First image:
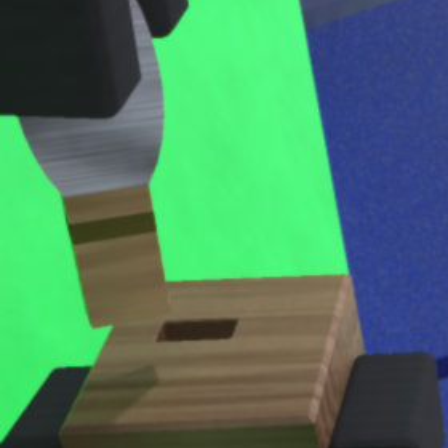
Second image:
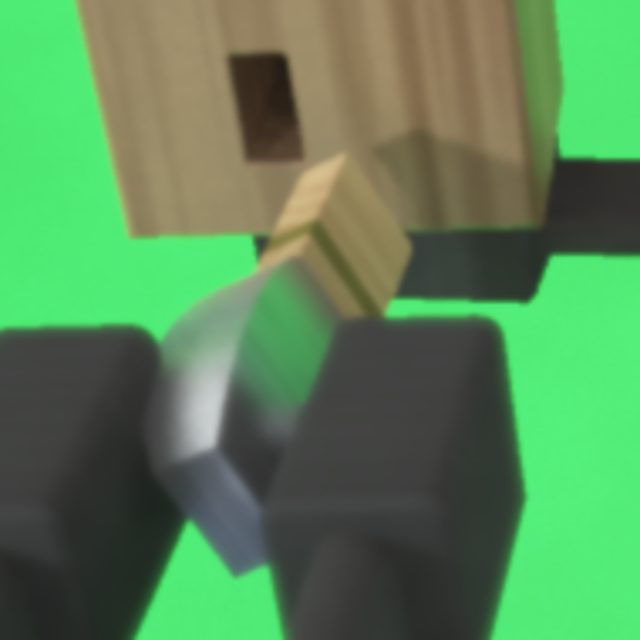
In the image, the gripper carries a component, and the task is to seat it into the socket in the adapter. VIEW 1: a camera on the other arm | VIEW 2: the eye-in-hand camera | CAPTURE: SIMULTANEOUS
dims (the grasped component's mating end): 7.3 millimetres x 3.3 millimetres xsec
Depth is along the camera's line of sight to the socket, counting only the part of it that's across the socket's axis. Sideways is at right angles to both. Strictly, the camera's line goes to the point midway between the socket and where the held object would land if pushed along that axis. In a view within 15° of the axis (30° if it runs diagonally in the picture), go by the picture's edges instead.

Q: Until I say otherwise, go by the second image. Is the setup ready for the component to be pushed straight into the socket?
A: No. Tilt the component's tail end 4 deg to the right and 3 deg away from the viewer, pivoting on its tip. Twist it 25 deg clockwise, as seen from its tail end. Move the component 6.9 mm to the left and 1.2 mm toward the viewer. Then slide it straight in.

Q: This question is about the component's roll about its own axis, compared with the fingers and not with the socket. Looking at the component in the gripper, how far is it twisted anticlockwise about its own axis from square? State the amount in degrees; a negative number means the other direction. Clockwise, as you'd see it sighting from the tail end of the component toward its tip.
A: 24
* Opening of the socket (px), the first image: (196, 329)
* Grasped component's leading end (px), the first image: (128, 314)
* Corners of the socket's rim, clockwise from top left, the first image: (162, 321), (237, 318), (230, 338), (154, 341)
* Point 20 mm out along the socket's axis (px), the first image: (148, 151)
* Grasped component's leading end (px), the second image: (358, 209)
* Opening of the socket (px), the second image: (267, 110)
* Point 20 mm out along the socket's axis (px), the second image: (208, 283)
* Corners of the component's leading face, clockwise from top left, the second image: (302, 171), (348, 149), (414, 247), (368, 268)
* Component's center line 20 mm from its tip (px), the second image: (285, 375)
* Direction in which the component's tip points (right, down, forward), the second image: [0.00, -0.54, 0.84]
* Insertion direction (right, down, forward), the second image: [-0.05, -0.59, 0.80]
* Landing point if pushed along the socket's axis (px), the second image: (371, 160)
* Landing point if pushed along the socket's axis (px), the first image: (144, 364)
